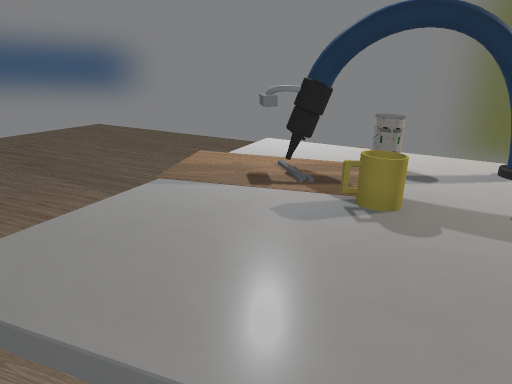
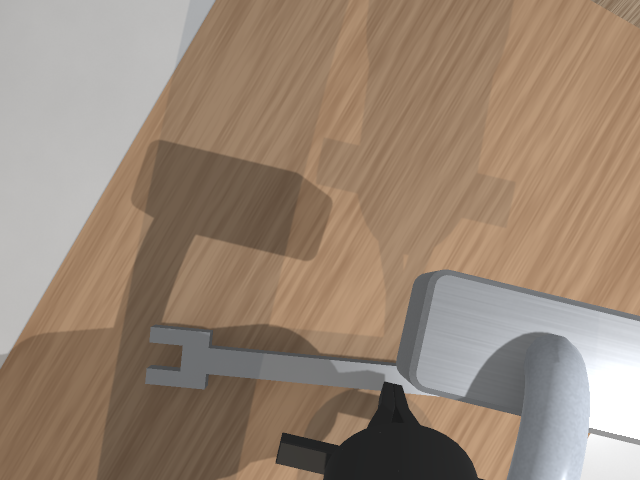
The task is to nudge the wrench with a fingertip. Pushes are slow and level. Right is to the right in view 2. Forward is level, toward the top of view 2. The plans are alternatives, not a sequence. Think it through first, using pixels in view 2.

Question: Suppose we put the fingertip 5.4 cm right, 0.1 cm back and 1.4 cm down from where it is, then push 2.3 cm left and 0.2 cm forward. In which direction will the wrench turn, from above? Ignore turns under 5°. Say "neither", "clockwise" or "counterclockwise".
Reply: Center of mass: (288, 367)
Path: (488, 387) to (445, 383)
The line of the push goes through the center of mass.
That leaves almost no lever to turn it.
Answer: neither

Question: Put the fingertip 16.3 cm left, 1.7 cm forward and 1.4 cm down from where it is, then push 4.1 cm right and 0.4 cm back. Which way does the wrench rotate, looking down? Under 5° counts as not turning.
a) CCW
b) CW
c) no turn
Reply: Center of mass: (288, 367)
Path: (82, 352) to (158, 360)
Looking along the push, its line passes 0.3 cm right of the center of mass.
That leaves almost no lever to turn it.
Answer: c
